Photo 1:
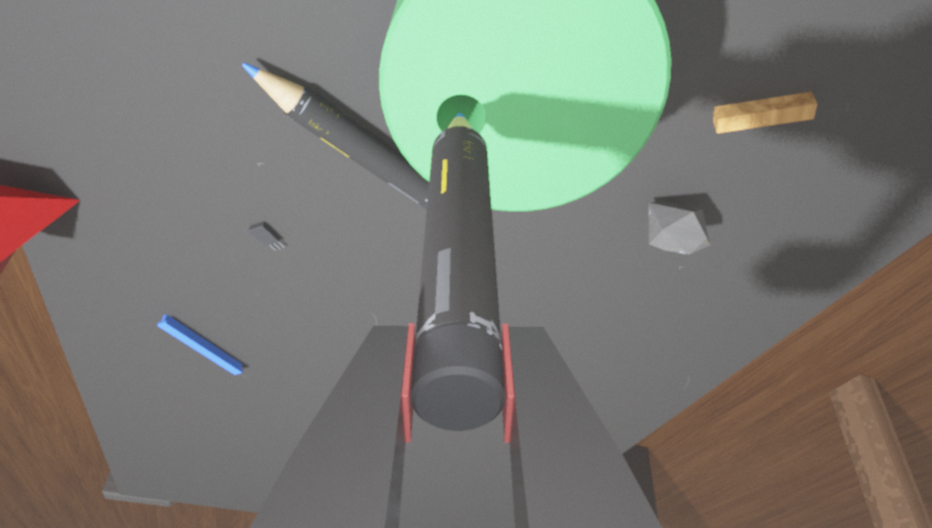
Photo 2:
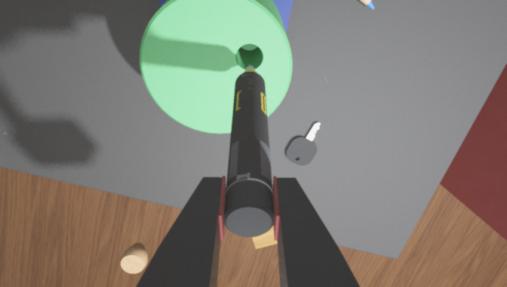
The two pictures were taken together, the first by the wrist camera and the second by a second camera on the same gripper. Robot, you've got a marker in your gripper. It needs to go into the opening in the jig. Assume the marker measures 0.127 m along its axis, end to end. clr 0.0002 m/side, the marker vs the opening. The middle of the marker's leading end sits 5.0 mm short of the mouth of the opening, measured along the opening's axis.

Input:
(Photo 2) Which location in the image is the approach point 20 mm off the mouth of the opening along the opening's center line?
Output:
[249, 69]

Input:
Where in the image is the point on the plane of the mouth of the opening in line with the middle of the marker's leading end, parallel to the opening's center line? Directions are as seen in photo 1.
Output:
[460, 109]

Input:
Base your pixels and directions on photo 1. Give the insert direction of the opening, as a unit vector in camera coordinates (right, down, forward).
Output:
[0.01, -0.63, 0.78]

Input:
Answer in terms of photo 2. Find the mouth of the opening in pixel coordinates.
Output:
[249, 57]

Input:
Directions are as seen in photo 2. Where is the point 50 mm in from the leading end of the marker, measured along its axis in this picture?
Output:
[249, 105]

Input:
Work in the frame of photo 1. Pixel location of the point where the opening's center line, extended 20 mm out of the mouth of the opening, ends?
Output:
[460, 145]

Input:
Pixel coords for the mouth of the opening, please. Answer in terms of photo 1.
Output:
[461, 118]

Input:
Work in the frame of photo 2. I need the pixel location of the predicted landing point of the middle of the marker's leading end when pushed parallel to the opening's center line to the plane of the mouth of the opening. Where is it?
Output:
[250, 62]

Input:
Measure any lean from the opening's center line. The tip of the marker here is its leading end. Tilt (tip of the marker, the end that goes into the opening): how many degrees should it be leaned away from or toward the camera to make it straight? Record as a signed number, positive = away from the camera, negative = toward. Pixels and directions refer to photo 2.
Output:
2°

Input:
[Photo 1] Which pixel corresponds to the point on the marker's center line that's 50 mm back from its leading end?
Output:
[459, 188]

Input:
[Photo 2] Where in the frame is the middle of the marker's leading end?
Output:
[250, 65]

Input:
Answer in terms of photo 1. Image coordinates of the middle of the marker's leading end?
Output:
[459, 115]

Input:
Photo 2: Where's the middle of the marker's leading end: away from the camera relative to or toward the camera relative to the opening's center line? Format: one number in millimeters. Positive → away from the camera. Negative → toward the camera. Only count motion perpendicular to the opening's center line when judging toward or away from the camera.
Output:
+3
